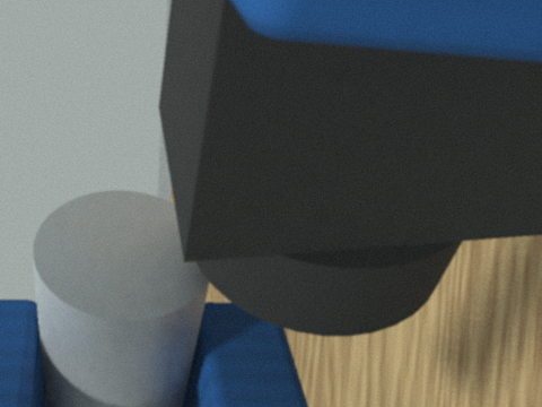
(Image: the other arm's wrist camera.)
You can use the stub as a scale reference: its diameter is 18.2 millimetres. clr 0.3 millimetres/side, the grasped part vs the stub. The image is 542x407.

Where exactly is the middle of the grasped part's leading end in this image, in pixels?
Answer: (304, 230)
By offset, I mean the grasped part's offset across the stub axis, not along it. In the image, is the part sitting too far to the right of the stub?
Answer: Yes
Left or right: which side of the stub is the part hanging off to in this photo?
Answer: right
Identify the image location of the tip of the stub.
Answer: (122, 246)
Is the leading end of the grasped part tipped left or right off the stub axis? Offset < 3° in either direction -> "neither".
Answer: Right
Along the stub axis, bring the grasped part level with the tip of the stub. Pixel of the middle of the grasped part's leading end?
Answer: (296, 255)
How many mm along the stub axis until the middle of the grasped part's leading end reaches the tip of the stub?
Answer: 3.4 mm
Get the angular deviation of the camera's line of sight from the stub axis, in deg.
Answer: 45°
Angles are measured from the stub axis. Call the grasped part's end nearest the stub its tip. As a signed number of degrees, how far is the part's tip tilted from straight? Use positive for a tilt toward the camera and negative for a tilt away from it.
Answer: -8°
